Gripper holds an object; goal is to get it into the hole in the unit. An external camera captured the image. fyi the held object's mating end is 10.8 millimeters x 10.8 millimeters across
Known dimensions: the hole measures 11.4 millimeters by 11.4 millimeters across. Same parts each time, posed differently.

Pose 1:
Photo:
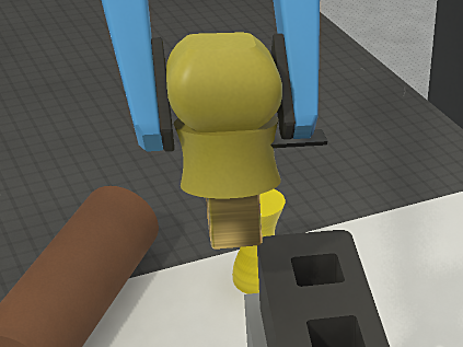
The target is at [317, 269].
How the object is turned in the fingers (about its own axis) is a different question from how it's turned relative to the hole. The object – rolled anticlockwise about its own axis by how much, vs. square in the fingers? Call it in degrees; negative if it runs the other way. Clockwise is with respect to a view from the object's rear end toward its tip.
0.0

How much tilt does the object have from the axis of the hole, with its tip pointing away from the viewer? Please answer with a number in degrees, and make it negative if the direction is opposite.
-8.6
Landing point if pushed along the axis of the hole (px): [238, 289]

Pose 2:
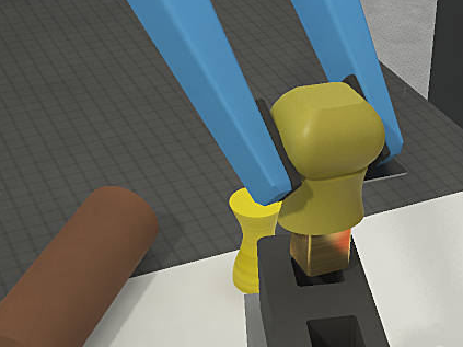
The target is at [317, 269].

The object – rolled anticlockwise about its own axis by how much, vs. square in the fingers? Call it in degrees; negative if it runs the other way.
-10.5

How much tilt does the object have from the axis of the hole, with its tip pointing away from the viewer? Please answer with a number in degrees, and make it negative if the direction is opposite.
-2.8
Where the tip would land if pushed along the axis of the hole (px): [319, 265]

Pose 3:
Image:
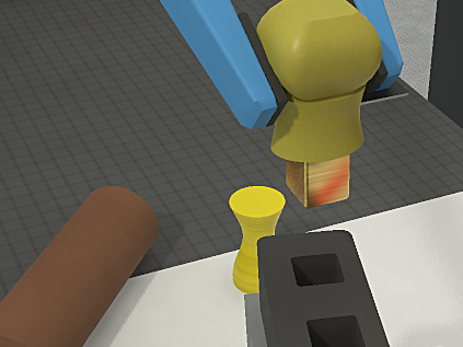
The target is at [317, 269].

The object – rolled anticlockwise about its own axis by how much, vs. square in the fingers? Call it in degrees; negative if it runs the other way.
-6.6

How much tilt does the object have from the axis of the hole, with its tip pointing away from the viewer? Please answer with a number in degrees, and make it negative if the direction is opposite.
0.0
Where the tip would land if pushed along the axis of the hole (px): [317, 265]

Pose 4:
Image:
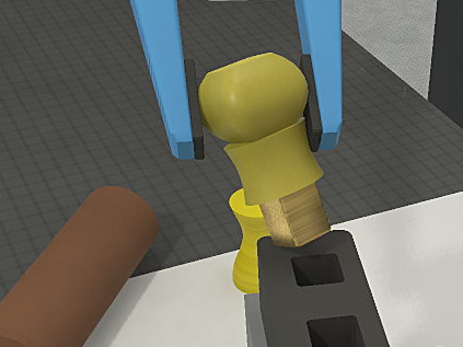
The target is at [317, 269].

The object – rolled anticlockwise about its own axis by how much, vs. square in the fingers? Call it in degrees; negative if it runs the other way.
26.5

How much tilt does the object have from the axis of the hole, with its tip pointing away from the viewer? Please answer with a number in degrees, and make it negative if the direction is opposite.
-20.2
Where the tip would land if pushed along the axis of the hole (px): [303, 254]

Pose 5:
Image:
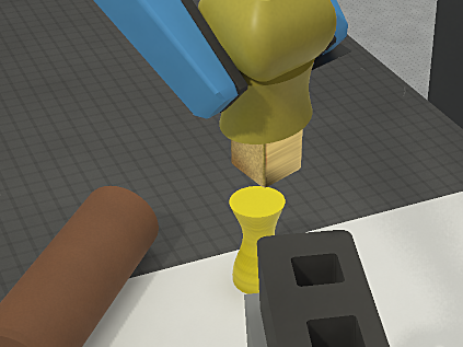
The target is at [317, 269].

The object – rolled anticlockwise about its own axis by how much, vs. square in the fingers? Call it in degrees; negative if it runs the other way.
-3.6

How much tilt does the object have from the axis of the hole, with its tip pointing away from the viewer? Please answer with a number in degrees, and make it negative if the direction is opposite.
7.5
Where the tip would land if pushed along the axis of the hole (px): [270, 274]

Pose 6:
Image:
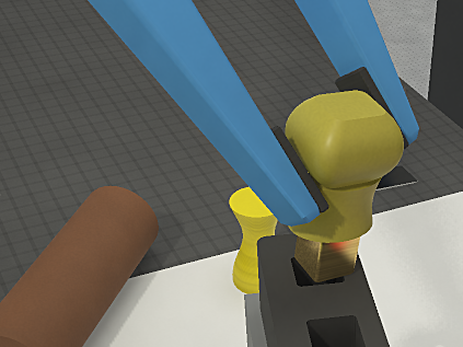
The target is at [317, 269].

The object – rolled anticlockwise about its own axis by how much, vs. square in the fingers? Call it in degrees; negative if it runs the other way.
-16.6

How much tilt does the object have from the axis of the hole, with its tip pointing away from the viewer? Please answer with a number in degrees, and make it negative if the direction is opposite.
-0.9
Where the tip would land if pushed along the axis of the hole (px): [323, 268]

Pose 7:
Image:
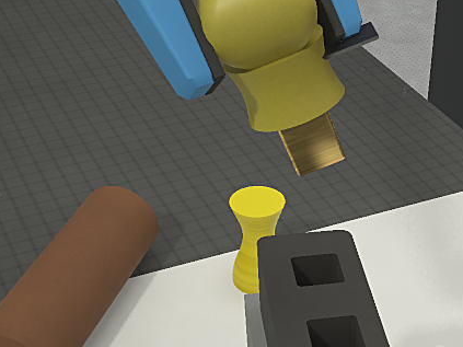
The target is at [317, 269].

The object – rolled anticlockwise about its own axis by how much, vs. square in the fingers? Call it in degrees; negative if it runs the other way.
-22.2

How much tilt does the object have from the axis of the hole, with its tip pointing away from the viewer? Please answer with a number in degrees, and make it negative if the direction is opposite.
2.1
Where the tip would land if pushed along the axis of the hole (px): [317, 269]

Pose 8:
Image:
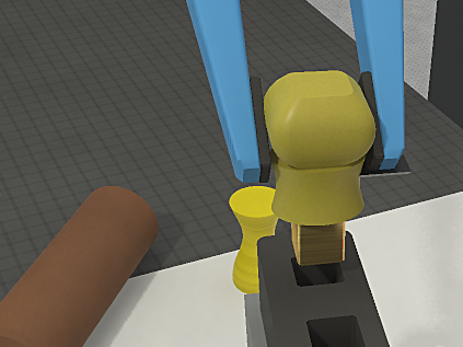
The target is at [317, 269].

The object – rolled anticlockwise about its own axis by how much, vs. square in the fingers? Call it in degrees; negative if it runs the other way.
0.0

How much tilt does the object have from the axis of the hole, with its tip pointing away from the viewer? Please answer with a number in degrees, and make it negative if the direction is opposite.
0.0
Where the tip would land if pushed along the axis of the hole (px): [317, 269]
